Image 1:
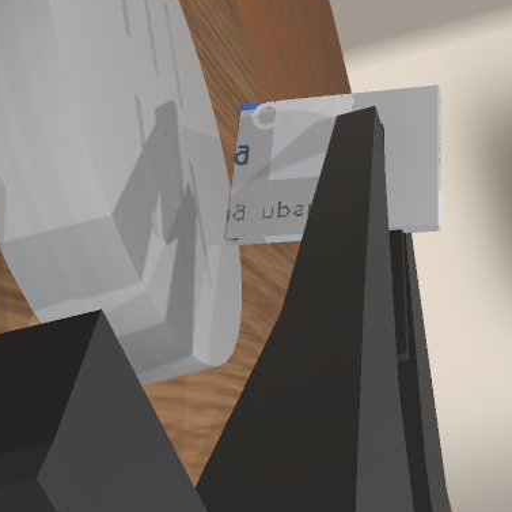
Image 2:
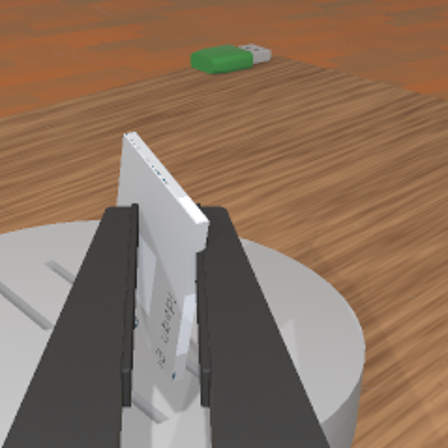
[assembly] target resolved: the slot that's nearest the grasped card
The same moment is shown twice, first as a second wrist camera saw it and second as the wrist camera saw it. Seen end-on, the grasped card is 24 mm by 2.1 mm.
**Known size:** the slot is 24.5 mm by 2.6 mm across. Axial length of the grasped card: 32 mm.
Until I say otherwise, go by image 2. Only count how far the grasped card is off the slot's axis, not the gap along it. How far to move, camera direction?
3.1 mm away from the camera.
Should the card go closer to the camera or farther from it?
Farther
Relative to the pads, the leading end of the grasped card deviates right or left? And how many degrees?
6° left
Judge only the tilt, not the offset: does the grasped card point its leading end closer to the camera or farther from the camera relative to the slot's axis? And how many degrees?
13° farther
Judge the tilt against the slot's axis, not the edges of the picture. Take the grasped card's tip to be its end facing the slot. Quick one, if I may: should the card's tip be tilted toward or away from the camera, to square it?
Toward
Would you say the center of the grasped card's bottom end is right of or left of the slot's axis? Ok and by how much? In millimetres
3.7 mm right
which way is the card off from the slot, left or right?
right
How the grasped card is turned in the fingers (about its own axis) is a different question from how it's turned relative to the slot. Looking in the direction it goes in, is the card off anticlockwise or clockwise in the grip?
anticlockwise
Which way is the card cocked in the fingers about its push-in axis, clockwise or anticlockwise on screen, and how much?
anticlockwise, 27°
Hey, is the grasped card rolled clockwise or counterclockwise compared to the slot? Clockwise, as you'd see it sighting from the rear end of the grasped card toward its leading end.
Clockwise
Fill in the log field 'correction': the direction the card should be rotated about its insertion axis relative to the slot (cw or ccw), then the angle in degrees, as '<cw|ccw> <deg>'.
ccw 9
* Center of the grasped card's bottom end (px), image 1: [234, 172]
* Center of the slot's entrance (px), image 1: [146, 164]
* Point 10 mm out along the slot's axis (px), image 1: [208, 148]
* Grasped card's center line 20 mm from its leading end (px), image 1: [361, 161]
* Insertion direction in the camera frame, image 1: [-0.97, 0.26, 0.04]
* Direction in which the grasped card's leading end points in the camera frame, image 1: [-0.98, 0.08, 0.20]
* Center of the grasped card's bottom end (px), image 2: [144, 331]
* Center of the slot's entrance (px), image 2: [121, 387]
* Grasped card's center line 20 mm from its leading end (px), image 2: [156, 237]
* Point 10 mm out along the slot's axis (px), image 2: [122, 337]
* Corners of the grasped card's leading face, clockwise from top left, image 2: [108, 288], [119, 285], [183, 379], [171, 383]
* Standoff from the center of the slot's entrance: 13.1 mm
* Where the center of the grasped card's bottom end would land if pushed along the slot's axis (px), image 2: [142, 397]
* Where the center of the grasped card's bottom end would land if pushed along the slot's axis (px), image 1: [153, 194]
